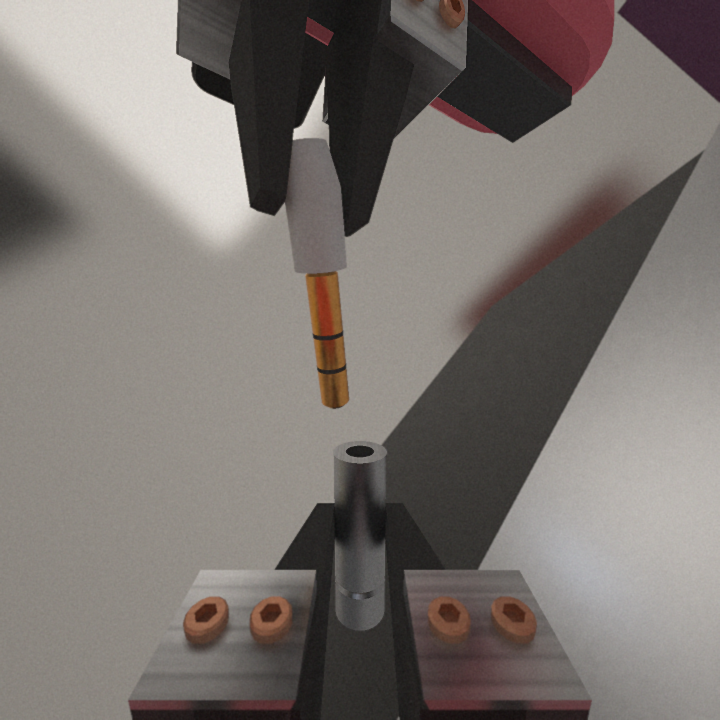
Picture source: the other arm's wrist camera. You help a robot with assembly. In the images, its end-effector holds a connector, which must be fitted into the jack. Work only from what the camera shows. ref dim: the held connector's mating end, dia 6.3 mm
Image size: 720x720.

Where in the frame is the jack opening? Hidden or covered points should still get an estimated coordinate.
(360, 451)
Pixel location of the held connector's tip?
(335, 403)
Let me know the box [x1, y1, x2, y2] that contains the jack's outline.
[345, 445, 374, 457]
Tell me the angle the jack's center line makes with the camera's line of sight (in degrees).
66.4°
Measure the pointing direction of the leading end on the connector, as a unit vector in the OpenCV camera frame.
[0.07, 0.91, 0.40]
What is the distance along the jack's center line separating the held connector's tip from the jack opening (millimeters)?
11 mm
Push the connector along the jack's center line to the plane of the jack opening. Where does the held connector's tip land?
(336, 450)
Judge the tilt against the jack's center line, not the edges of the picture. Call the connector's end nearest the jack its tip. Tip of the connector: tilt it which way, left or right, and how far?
4.4° to the left
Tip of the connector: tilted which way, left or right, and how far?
4.4° to the right
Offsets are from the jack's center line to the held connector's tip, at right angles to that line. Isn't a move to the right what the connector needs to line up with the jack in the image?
Yes
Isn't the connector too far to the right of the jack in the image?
No
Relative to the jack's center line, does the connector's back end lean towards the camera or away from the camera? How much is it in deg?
towards, 15.1°
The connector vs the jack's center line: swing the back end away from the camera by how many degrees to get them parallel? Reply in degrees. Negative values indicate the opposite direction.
15.1
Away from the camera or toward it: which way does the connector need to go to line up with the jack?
toward
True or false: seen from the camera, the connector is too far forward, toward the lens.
False
